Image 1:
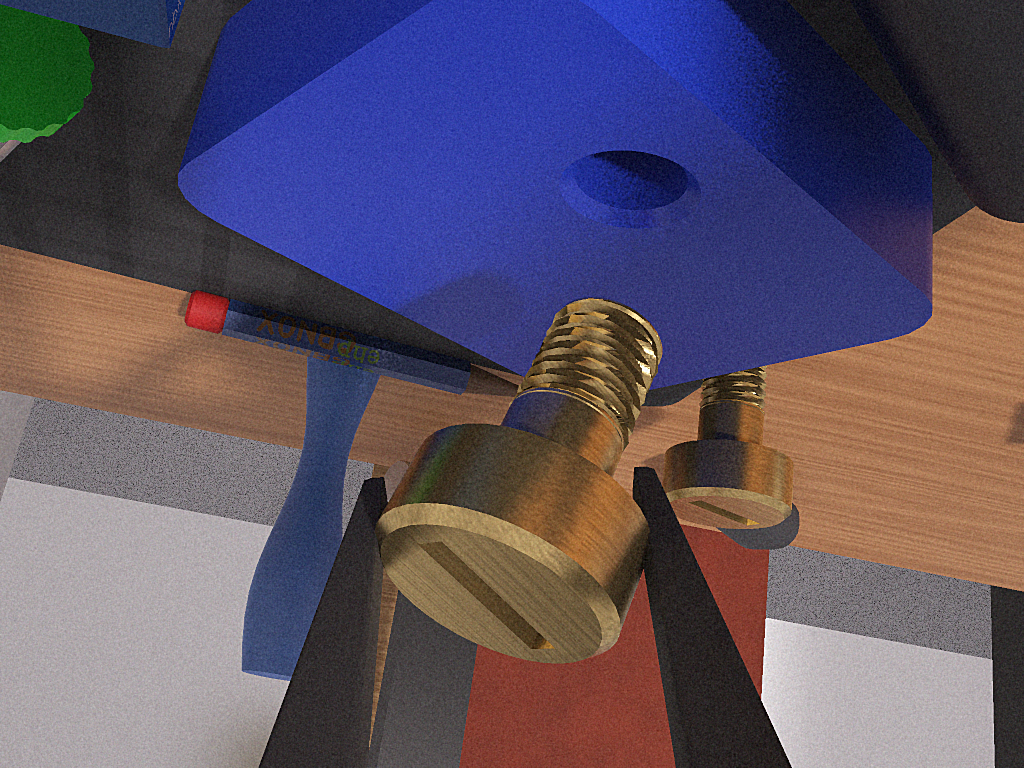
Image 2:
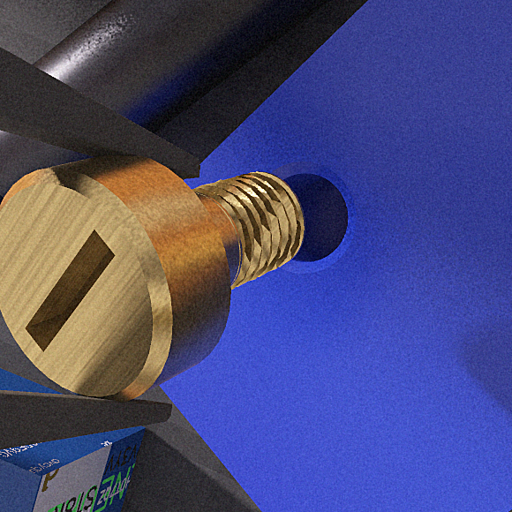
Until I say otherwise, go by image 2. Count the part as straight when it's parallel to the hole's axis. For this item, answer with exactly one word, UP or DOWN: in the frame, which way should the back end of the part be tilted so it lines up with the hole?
UP

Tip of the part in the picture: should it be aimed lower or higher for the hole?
lower

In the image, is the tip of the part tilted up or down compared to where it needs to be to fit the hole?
up

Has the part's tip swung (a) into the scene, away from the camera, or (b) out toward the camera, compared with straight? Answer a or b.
b

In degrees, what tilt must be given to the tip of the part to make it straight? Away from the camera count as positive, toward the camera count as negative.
+17°

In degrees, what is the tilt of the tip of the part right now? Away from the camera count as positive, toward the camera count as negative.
-17°

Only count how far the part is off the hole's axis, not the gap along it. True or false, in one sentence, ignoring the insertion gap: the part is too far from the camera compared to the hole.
False, it is not too far from the camera.
